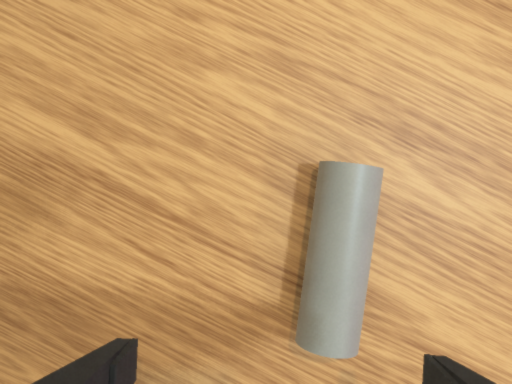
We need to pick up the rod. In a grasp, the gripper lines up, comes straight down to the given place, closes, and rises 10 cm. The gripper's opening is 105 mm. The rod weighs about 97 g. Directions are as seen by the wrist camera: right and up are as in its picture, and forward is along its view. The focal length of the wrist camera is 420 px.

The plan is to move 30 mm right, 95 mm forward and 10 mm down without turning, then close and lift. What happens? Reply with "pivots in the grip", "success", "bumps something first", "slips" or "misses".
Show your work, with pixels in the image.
Open fingertips: (232, 312) and (409, 322)
Their height above the table: 11 mm
Way in: clear.
The fingers overlap it by 25 mm from their tips.
Width at the pads: 37 mm
Once gripped, the pads press on it about 5° from head-on.
Weight: about 97 g
Center of mass: (338, 255), 39 mm horizontally from the middle of where it's gripped
The pads can hold that.
Answer: success

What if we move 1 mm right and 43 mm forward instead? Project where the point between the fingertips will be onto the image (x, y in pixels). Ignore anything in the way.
(275, 328)

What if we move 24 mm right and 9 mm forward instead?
(339, 357)

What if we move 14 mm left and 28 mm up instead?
(242, 291)

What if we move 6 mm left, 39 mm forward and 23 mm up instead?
(262, 282)

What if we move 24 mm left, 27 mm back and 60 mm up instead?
(205, 206)
